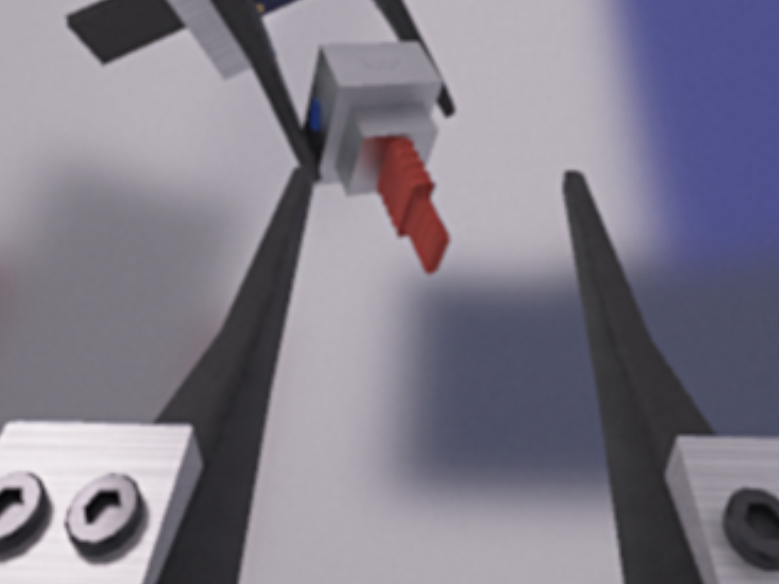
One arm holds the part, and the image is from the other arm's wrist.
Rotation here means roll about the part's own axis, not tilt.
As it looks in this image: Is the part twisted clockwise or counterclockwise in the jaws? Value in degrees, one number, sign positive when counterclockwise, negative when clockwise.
-30.1
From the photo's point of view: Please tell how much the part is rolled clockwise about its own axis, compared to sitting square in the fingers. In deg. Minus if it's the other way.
30.1
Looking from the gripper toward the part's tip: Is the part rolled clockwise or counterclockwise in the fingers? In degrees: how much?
30.1° counterclockwise
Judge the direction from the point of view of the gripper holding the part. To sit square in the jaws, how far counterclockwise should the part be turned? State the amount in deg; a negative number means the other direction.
-30.1
